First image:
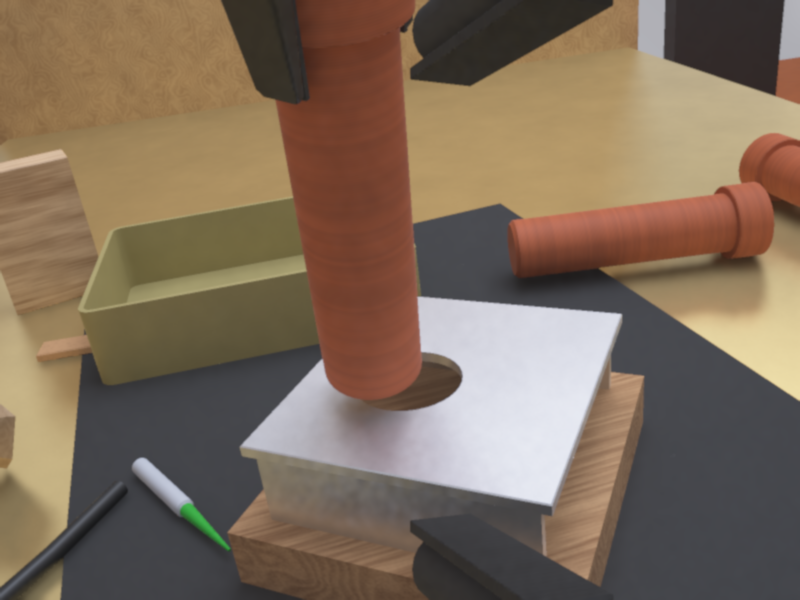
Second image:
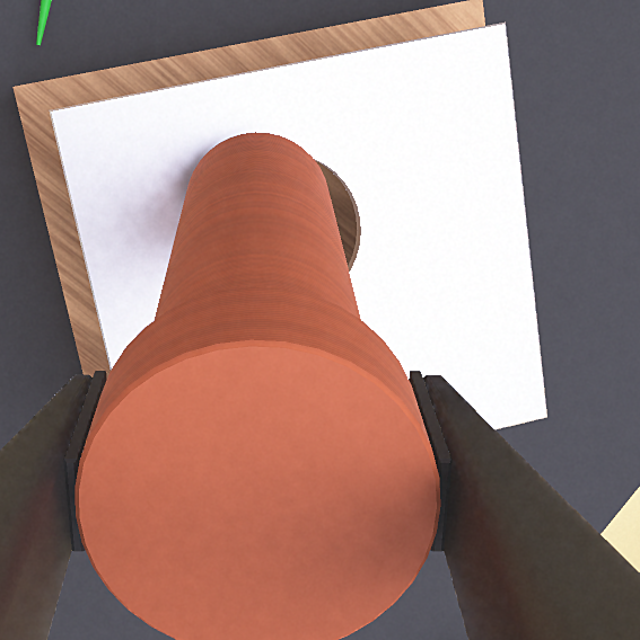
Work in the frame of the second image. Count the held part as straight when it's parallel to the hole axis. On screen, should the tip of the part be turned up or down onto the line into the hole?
down

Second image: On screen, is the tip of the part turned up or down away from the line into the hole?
up

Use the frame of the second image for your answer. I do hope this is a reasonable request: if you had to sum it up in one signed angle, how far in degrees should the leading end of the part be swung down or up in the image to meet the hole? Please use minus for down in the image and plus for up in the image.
-10°

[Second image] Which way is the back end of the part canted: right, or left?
It's canted left.

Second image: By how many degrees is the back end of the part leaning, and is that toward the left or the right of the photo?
10°, toward the left.

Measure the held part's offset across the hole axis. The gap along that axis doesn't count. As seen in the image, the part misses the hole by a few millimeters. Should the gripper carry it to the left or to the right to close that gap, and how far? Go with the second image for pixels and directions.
To the right, 7.8 mm

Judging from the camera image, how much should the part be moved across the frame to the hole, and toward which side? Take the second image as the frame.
7.8 mm toward the right

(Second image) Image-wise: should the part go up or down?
Down

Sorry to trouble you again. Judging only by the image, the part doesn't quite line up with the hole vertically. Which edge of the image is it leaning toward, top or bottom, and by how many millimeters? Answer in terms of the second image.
Top, 7.5 mm
